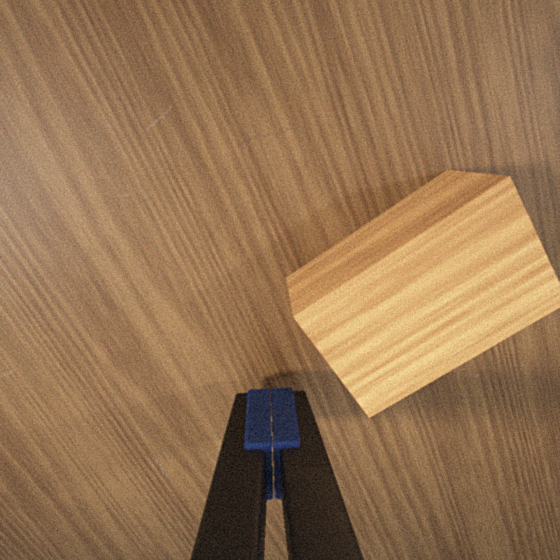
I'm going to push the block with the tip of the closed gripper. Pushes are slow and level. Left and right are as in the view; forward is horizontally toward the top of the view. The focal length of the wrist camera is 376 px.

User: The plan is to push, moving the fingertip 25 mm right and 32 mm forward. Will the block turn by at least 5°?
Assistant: No.

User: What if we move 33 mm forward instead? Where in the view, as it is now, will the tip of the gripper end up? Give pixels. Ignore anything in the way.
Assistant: [270, 318]

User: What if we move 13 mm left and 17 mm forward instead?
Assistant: [227, 367]
